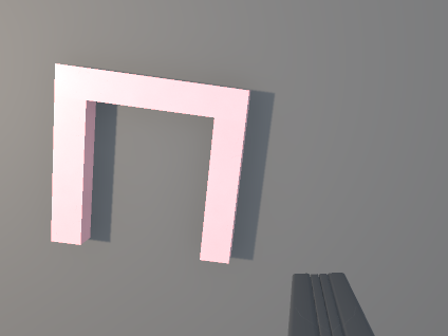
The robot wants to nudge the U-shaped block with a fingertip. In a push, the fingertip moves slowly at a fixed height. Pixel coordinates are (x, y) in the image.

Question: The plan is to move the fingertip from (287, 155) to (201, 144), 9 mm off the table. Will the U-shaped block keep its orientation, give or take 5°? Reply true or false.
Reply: true
